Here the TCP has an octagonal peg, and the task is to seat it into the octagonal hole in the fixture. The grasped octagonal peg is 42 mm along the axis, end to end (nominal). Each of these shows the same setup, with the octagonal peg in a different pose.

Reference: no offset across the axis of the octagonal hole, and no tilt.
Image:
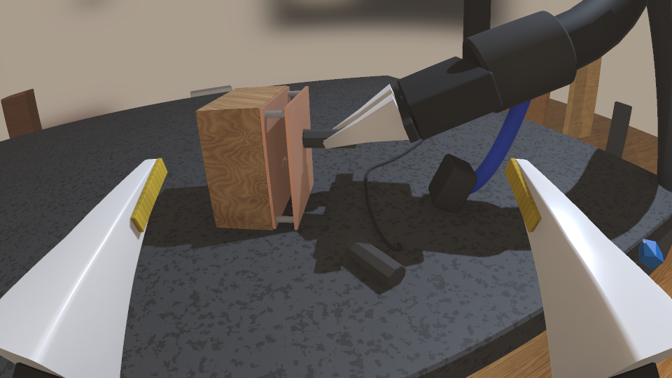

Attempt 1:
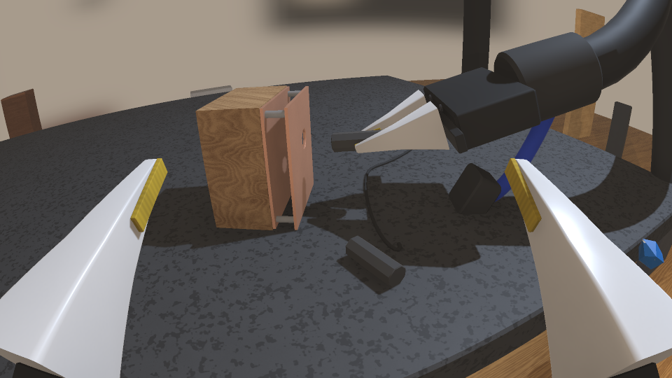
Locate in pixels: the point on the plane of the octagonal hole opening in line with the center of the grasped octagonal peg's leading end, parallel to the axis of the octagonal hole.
(303, 142)
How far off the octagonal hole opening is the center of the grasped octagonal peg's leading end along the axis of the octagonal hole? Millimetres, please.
23.8 mm

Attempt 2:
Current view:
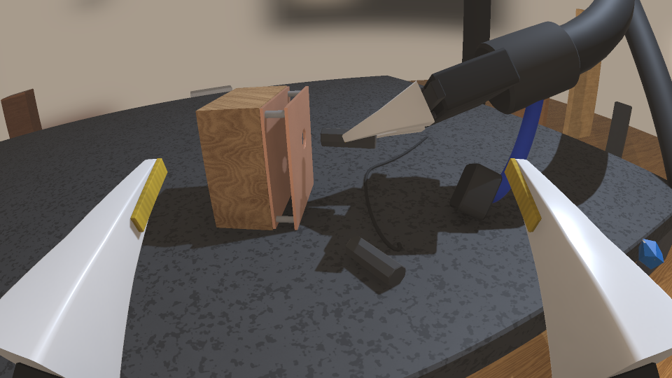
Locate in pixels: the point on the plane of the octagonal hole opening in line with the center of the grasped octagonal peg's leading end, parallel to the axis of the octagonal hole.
(303, 137)
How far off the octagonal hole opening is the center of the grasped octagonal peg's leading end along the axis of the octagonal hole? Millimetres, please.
15.5 mm
